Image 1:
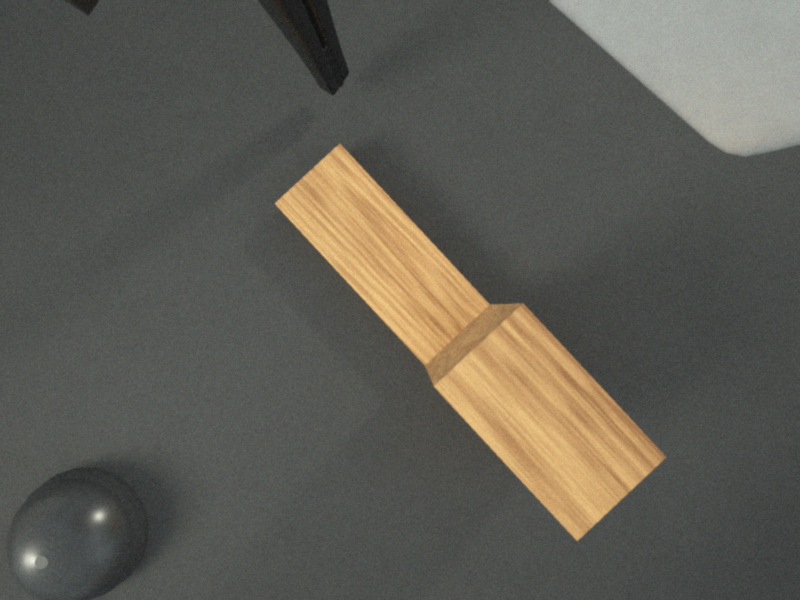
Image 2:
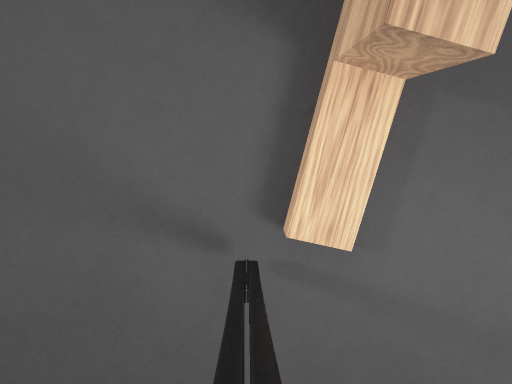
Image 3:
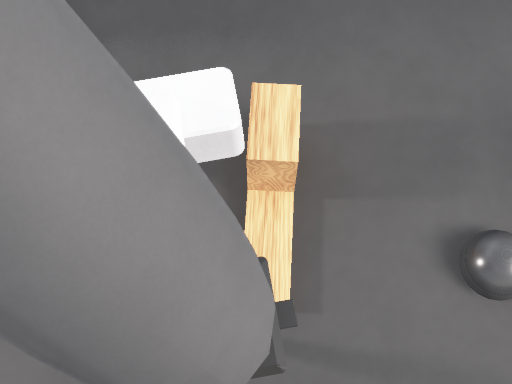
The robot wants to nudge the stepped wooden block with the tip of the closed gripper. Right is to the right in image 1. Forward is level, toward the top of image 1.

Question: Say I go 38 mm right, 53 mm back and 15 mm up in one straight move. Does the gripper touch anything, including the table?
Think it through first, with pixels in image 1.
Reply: Path of the gripper's tip: (335, 81) to (436, 212)
Height above the table: 10 mm to 25 mm
Nothing is in the way.
Answer: No.
